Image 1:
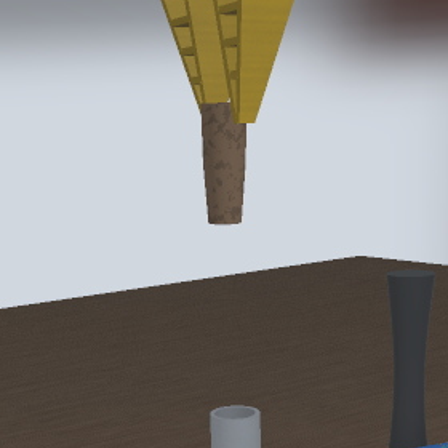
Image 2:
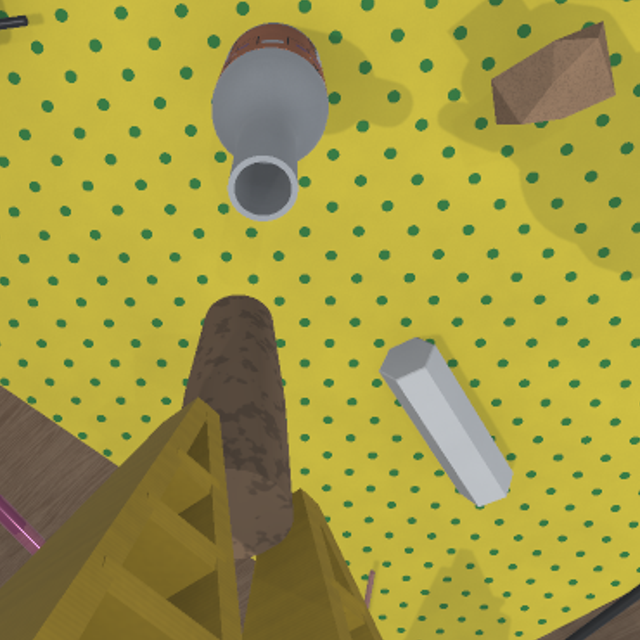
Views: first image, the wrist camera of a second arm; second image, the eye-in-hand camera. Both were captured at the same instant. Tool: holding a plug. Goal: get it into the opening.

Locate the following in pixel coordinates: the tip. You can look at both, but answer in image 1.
[224, 222]
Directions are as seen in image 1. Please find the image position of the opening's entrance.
[235, 412]
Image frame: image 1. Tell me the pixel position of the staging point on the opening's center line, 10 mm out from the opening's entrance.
[234, 386]
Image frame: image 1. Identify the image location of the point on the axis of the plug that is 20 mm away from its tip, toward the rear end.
[224, 163]
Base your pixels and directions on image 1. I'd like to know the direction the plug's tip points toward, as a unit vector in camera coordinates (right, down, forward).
[0.02, 0.96, 0.29]
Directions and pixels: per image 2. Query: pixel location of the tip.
[238, 323]
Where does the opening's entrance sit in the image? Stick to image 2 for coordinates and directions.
[262, 189]
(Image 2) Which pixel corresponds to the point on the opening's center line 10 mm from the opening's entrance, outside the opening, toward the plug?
[261, 204]
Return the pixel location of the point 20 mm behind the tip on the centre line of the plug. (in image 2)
[234, 403]
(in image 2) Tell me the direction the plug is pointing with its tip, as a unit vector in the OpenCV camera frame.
[0.03, -0.49, 0.87]
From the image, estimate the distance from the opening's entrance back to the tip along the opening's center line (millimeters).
68 mm
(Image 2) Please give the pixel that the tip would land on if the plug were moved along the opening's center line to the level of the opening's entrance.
[255, 179]
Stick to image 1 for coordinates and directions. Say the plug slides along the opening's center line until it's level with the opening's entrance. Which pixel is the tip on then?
[231, 410]
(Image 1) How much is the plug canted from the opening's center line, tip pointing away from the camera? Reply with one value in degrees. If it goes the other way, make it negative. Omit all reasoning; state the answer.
2
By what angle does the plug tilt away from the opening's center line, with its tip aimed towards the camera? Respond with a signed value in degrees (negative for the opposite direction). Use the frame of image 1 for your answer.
-2
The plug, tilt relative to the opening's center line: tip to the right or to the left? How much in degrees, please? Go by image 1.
left, 1 degree
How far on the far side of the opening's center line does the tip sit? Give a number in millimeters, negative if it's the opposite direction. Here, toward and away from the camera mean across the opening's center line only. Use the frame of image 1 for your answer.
3
